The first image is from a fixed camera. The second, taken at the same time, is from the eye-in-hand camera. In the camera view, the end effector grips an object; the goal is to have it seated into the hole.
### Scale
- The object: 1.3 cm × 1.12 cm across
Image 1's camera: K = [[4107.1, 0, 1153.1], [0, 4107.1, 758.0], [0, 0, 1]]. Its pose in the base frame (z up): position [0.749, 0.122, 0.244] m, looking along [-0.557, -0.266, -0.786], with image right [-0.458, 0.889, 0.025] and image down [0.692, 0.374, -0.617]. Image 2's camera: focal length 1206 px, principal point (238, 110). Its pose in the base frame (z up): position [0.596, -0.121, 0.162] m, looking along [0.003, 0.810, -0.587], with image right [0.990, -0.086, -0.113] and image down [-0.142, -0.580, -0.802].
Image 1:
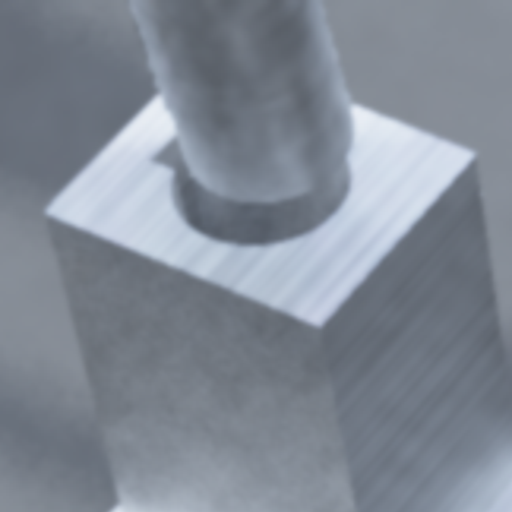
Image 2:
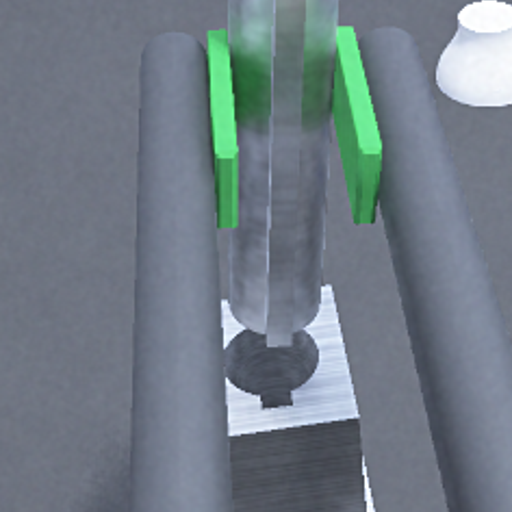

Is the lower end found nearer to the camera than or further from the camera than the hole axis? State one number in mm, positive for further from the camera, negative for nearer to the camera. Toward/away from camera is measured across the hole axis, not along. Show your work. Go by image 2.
Image 2: lower end at (274, 301), hole at (270, 357)
Image 1: lower end at (269, 136), hole at (261, 182)
Let g be the gap along the axis, d the offset away from image 2's camera, and s the offset to the right in image 2
s ≈ 1.4 mm
In image 2 it looks 6.6 mm out along the axis: 0.67 g + 0.74 d - 0.01 s = 6.6
In image 1 it looks 2.9 mm out along the axis: 0.73 g - 0.47 d - 0.5 s = 2.9
Solving: g = 6.8 mm, d = 2.8 mm
=> 2.8

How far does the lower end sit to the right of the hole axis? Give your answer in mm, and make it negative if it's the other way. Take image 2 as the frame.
1.4

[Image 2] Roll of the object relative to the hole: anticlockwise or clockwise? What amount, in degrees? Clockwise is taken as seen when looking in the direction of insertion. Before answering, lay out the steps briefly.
Across its lower end, its midline runs from (228, 302) to (319, 299)
Matched to the hole, that would run from (228, 303) to (319, 298)
So it's rolled about 2° clockwise
=> Clockwise, 2°
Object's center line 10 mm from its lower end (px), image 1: (236, 31)
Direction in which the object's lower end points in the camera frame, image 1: [0.03, 0.53, 0.85]
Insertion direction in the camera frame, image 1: [-0.02, 0.62, 0.79]
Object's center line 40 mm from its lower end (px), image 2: (282, 20)
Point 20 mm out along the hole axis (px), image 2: (253, 237)
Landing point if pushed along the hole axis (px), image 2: (279, 339)
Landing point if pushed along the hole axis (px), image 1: (284, 210)

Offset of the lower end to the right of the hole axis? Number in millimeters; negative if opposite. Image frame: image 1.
1.1

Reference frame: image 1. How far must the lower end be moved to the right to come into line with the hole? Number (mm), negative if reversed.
-1.1

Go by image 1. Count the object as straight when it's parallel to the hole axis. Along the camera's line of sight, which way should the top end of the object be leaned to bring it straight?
Away from the camera

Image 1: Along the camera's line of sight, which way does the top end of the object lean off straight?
Toward the camera
